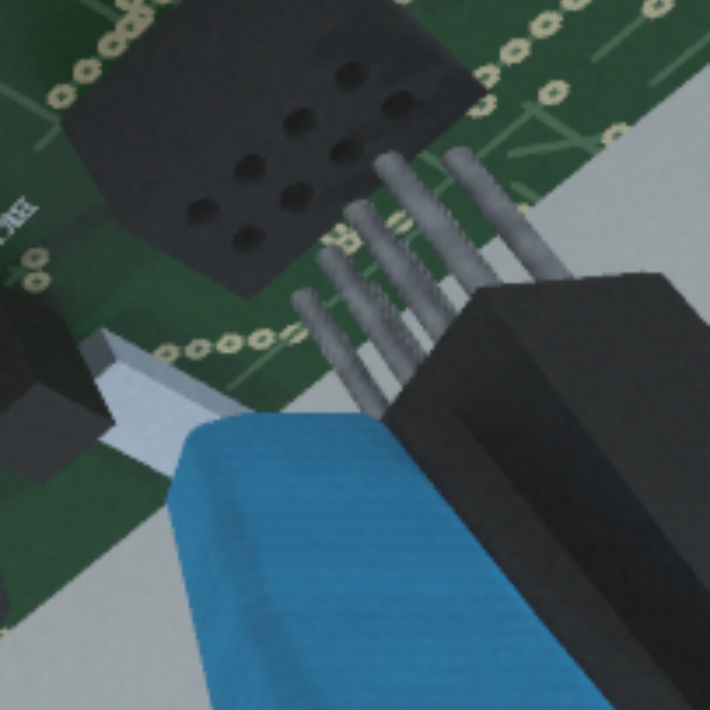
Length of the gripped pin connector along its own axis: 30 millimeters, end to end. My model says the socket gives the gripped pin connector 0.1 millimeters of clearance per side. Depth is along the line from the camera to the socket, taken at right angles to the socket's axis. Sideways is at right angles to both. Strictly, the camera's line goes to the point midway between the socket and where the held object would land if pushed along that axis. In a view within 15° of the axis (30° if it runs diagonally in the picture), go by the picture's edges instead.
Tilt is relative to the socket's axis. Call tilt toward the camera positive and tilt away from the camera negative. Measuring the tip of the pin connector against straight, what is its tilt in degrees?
+14°

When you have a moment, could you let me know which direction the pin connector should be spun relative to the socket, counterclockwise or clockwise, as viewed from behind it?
Clockwise

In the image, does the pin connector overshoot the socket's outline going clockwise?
No.

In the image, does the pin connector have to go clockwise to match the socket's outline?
Yes.

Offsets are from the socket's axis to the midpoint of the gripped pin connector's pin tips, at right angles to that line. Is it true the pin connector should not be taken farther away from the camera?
Yes

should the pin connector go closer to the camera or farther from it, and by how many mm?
closer to the camera, 0.7 mm
